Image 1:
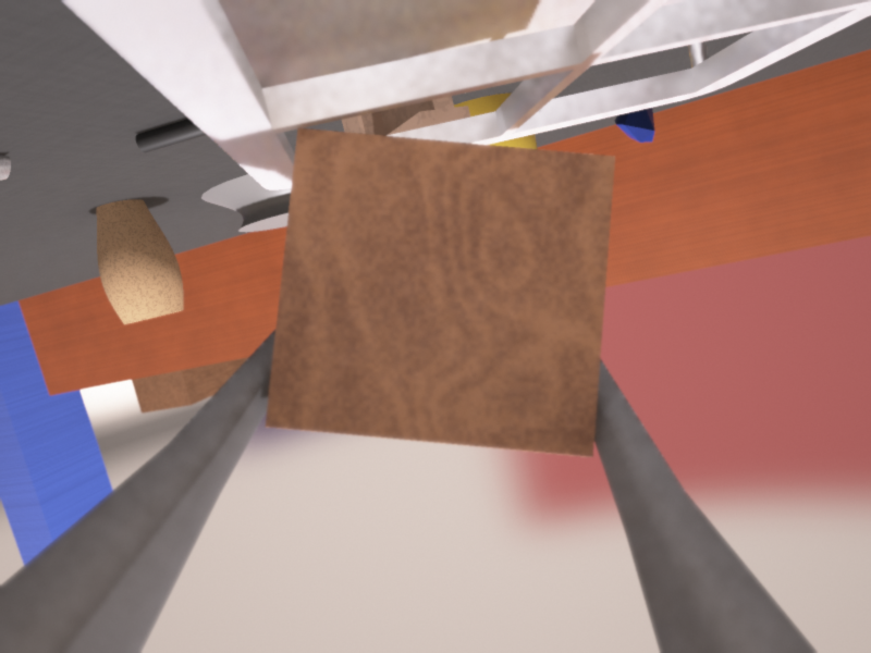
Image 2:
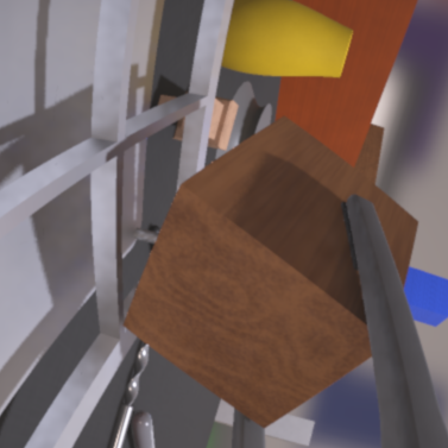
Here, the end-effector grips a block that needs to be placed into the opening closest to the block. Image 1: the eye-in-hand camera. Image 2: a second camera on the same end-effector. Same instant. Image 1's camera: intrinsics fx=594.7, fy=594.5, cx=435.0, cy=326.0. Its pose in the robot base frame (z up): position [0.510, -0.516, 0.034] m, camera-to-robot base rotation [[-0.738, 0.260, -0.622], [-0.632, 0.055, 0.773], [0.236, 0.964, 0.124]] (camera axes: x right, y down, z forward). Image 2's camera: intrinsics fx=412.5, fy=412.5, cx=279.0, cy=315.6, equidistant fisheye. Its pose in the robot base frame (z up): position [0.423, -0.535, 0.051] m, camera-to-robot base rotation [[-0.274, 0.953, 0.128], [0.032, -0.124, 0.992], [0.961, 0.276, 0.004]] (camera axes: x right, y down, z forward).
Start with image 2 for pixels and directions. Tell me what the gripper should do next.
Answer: Swing the block's back end 22 degrees up in the image and 3 degrees towards the camera, pivoting on its leading end. Roll it 7 degrees clockwise, as seen from its back end. Shift the block 0.8 mm down in the image and 8.0 mm away from the camera. Then slide it straight in.
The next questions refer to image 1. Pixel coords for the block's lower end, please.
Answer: (452, 188)
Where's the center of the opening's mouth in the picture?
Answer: (413, 135)
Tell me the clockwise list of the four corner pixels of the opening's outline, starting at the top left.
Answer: (275, 133), (574, 69), (500, 136), (302, 181)
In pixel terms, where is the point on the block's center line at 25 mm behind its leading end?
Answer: (441, 298)
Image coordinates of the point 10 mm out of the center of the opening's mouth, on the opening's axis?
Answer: (424, 178)
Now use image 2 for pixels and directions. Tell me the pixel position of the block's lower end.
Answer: (201, 215)
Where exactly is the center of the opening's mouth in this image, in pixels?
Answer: (164, 209)
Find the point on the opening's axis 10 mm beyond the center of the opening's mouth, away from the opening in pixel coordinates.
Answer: (193, 216)
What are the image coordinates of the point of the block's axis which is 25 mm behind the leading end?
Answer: (269, 267)
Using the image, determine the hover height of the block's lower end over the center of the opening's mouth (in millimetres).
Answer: 14.4
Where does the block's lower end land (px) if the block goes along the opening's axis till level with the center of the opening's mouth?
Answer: (156, 204)
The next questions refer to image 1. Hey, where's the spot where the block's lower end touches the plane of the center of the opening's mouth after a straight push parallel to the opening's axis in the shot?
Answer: (436, 124)
